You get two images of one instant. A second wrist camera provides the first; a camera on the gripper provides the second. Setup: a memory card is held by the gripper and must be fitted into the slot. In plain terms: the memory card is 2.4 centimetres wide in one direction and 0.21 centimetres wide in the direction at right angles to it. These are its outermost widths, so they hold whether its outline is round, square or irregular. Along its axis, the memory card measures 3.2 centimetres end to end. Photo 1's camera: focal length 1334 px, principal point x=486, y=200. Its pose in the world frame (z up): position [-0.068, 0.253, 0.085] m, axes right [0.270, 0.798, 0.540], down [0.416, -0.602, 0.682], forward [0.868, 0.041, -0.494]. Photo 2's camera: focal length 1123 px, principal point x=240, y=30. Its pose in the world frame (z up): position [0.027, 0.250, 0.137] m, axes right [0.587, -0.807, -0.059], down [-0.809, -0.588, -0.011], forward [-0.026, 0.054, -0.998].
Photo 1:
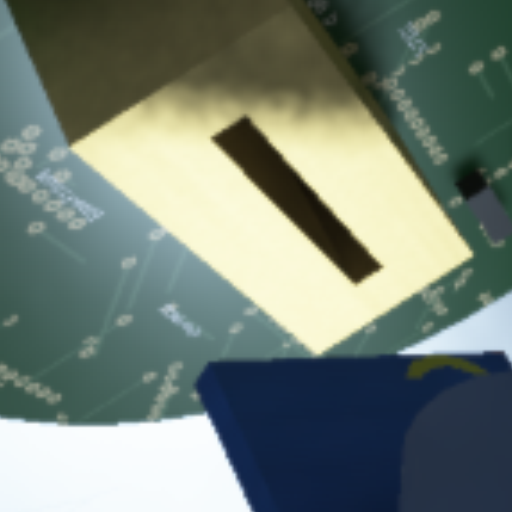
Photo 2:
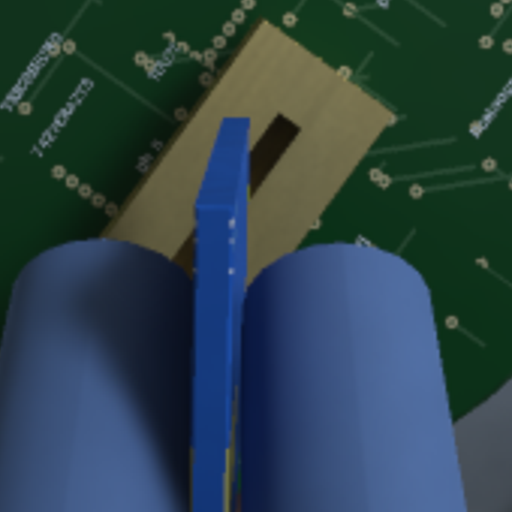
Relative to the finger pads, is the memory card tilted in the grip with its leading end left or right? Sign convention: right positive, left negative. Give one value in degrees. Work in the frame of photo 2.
3
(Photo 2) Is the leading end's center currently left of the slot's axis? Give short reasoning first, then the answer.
Leading end at x=233, y=262, slot at x=211, y=228
Gap along the axis ≈ 11.6 mm
Pushed straight in, it lands at x=233, y=231
Its miss has a component of 21.1 px right
Scale that way ≈ 10.87 px/mm
Offset = 21.1 / 10.87 = 1.9 mm
=> no
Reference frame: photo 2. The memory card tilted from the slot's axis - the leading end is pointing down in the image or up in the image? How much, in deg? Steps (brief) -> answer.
Leading end at x=233, y=262
30 mm back along its center line: x=212, y=412
If it were straight, that would be at x=236, y=397
The difference has a component of 15.4 px down in the image
At about 17.92 px/mm, that's 15.4 / 17.92 = 0.9 mm
Its back end leans asin(0.9 / 30) = 2° that way, so its leading end points up in the image
=> up, 2°
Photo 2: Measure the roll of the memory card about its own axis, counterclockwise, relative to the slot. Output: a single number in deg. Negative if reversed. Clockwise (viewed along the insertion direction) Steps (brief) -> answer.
Across its leading end, its midline runs from x=220, y=262 to x=246, y=262
Matched to the slot, that would run from x=223, y=255 to x=244, y=270
So it's rolled about 35° counterclockwise
=> 35
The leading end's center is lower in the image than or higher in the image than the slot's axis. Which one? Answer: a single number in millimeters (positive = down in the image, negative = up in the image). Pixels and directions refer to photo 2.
0.3
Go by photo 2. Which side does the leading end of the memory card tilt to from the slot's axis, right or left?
right
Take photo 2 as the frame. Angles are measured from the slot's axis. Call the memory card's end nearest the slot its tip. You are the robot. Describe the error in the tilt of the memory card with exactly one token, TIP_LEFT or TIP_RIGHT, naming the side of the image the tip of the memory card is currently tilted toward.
TIP_RIGHT
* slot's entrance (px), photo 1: x=306, y=210
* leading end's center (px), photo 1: x=361, y=364
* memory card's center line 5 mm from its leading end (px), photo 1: x=395, y=426
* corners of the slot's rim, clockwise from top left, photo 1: x=208, y=138, x=246, y=114, x=384, y=267, x=354, y=286
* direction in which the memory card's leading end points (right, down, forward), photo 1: [-0.47, -0.70, 0.54]
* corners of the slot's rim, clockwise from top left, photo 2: x=278, y=112, x=302, y=128, x=145, y=343, x=122, y=326
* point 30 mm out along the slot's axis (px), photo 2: x=205, y=327
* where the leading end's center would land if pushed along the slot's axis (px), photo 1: x=290, y=229
